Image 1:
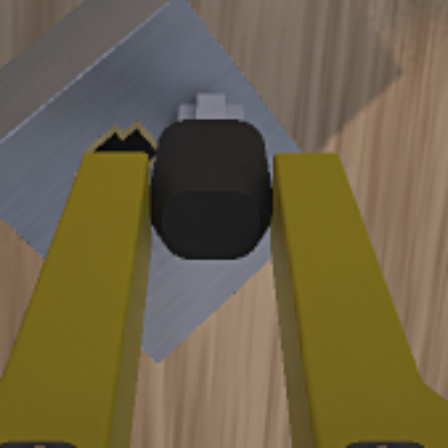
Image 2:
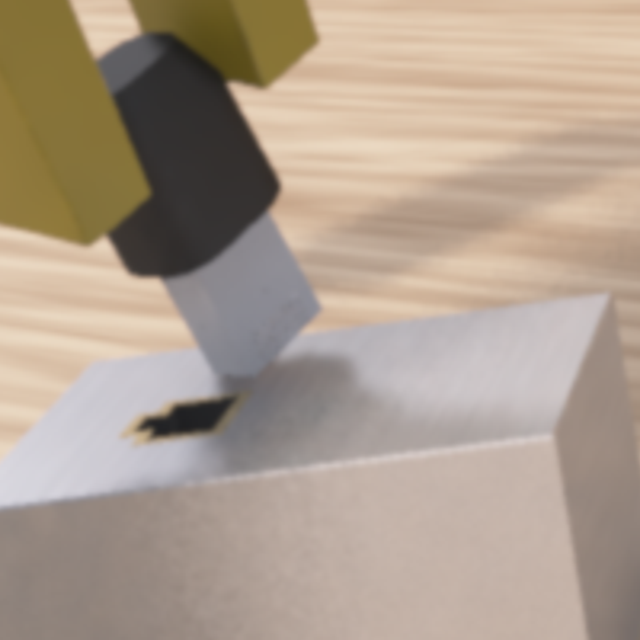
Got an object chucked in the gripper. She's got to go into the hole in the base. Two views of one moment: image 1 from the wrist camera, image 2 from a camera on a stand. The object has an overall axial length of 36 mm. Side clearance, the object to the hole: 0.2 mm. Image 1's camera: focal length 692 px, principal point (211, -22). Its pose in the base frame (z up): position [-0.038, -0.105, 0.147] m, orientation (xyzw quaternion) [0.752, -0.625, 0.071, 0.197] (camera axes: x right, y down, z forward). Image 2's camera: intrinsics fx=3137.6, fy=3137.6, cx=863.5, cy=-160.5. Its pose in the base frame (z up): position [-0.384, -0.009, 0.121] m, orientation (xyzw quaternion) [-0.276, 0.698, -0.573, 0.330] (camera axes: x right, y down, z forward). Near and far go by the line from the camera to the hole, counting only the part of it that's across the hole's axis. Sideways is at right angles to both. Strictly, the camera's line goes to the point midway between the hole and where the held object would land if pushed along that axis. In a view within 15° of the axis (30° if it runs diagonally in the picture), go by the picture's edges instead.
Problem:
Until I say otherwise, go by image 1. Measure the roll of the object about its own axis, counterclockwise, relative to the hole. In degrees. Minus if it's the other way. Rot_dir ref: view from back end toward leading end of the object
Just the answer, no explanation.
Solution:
-36
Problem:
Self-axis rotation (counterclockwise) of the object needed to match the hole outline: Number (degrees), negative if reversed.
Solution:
36
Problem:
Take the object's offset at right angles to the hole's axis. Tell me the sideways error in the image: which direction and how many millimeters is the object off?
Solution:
Right, 17.5 mm
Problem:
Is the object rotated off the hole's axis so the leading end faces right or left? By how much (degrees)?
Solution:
right, 17°
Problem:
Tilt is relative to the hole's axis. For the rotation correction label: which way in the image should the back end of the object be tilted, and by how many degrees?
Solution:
Right, 17°
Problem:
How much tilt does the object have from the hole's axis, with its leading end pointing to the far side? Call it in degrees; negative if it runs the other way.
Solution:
12
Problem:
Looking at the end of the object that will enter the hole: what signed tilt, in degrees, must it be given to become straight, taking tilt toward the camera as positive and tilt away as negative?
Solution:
12°
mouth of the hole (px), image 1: (122, 162)
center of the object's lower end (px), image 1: (211, 121)
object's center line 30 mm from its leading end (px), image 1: (211, 203)
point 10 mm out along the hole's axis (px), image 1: (136, 189)
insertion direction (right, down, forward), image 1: [-0.35, -0.21, 0.91]
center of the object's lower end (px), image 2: (269, 342)
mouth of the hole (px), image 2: (193, 418)
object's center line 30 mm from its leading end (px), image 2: (142, 115)
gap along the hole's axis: 2.2 mm
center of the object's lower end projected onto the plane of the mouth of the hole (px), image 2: (273, 362)
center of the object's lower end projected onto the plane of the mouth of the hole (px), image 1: (207, 116)
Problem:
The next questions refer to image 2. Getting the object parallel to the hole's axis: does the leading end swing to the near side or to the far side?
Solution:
near side
